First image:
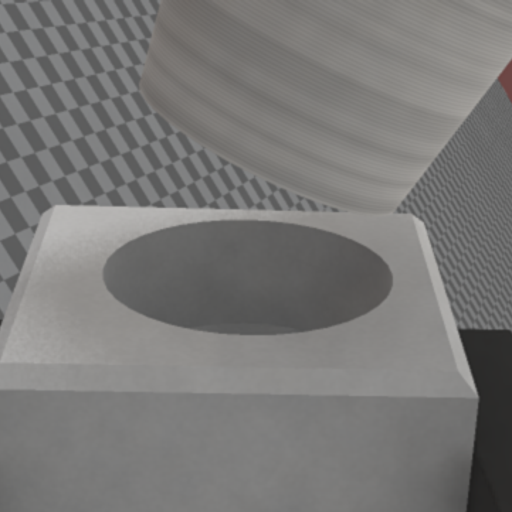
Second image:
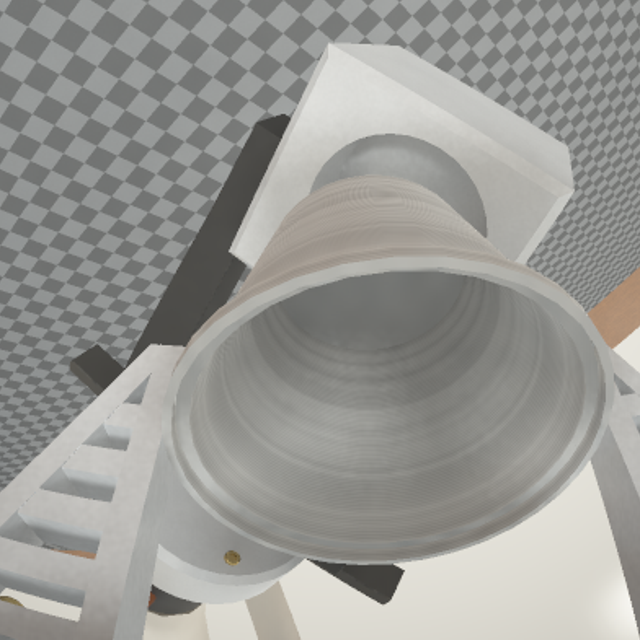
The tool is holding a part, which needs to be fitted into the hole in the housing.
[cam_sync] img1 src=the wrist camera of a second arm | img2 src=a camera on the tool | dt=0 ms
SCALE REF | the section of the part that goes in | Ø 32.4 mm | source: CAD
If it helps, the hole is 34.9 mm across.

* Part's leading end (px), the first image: [269, 145]
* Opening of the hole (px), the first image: [248, 272]
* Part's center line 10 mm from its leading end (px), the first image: [308, 66]
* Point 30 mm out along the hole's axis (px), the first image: [254, 23]
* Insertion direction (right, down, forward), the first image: [-0.04, 0.89, 0.45]
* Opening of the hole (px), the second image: [392, 227]
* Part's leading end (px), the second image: [370, 270]
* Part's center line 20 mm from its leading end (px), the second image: [380, 349]
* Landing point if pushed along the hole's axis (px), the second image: [398, 238]
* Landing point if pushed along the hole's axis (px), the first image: [265, 276]
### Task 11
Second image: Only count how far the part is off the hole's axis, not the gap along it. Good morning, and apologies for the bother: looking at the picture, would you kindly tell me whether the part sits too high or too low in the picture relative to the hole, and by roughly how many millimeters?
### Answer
Too low, by 2.0 mm
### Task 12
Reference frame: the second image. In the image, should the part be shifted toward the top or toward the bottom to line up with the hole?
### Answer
Toward the top
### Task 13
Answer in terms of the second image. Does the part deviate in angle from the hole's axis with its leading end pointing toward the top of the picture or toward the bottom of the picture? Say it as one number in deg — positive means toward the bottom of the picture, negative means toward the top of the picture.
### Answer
-8
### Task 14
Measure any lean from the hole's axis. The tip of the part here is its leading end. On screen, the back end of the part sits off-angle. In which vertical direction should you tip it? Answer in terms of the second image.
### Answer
Up
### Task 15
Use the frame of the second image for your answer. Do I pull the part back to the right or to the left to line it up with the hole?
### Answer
left
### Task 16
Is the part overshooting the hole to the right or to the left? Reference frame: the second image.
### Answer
right
